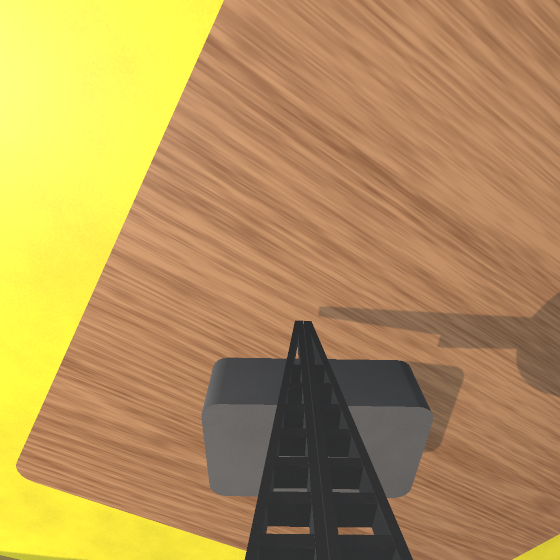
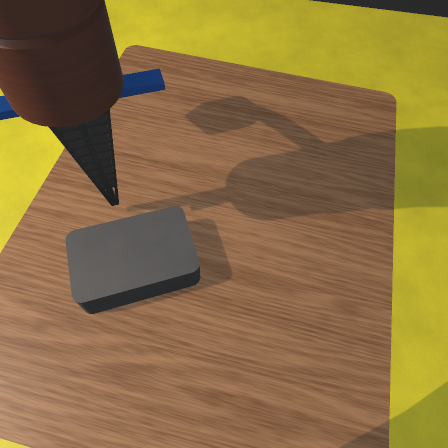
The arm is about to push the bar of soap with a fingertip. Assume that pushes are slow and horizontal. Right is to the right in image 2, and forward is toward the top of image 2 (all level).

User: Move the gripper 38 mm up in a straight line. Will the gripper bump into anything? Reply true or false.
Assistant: false
